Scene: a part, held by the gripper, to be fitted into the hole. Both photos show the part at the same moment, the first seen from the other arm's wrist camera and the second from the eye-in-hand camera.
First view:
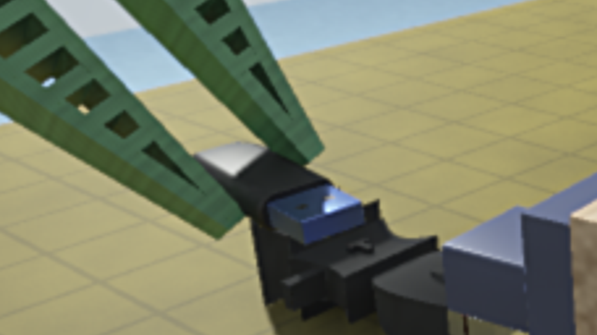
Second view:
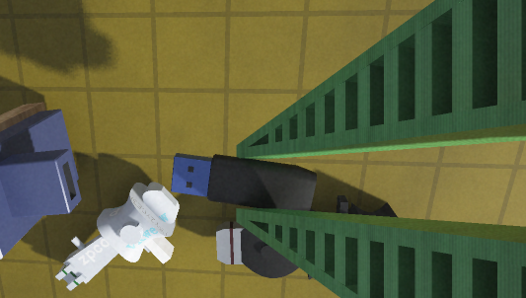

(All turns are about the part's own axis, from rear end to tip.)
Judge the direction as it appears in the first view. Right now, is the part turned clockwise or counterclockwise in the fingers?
Clockwise
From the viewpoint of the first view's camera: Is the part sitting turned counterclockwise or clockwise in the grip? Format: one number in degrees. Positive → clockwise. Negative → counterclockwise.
21
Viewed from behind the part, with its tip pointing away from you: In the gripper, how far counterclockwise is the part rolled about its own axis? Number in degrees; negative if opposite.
21
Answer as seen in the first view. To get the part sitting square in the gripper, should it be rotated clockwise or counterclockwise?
Counterclockwise
